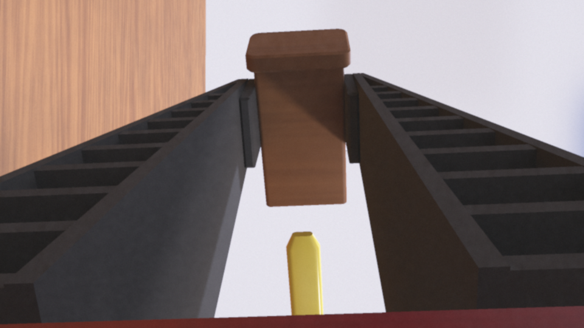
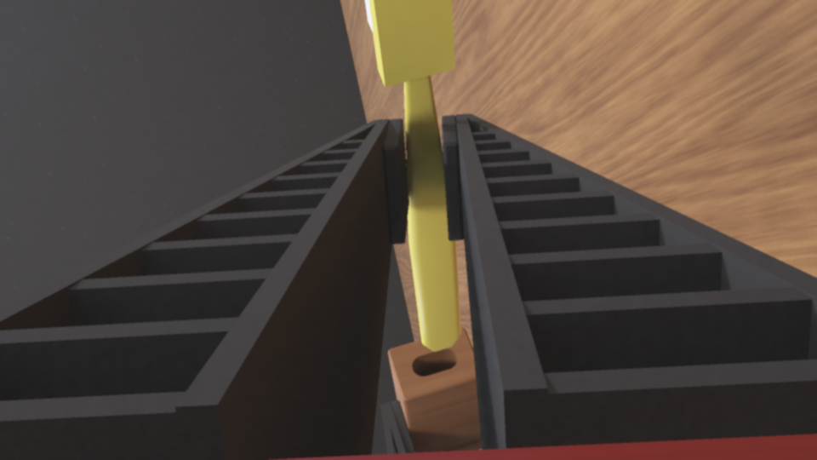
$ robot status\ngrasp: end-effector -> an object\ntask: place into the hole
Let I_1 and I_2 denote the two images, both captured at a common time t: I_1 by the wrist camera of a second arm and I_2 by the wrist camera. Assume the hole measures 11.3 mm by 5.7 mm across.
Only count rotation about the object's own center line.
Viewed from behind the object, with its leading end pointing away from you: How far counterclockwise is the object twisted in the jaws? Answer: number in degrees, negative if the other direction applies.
15
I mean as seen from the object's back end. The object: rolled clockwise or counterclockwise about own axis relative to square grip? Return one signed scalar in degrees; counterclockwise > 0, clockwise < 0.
15
